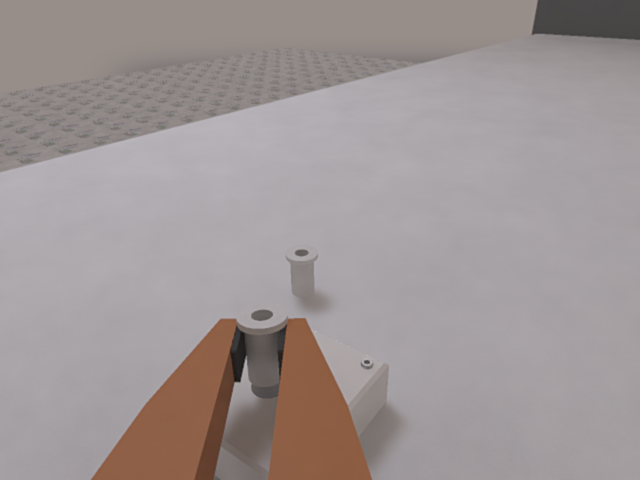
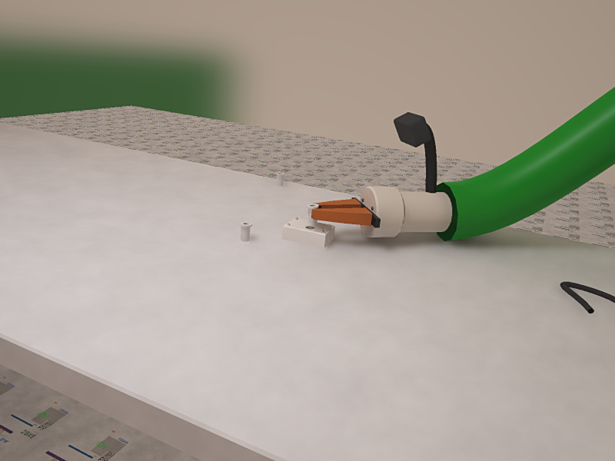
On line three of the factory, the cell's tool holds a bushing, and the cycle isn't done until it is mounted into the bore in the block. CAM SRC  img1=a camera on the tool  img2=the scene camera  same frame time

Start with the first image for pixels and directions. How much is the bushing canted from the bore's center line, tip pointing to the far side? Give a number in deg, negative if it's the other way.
-8
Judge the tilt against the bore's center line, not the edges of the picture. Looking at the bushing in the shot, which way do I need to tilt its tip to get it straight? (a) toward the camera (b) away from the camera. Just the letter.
b
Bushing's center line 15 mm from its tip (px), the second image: (312,210)
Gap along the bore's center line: 7.6 mm
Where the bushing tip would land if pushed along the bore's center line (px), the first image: (268,393)
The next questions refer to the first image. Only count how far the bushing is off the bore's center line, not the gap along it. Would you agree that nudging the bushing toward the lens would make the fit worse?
Yes
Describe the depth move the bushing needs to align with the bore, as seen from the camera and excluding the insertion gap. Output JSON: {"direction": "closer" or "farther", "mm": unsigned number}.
{"direction": "farther", "mm": 3.4}
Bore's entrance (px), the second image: (309,227)
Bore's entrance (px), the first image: (268,385)
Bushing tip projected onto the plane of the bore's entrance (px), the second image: (312,227)
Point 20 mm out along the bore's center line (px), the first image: (264,336)
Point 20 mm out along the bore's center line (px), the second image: (311,212)
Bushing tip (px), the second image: (313,221)
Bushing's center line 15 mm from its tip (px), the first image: (263,333)
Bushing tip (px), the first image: (266,375)
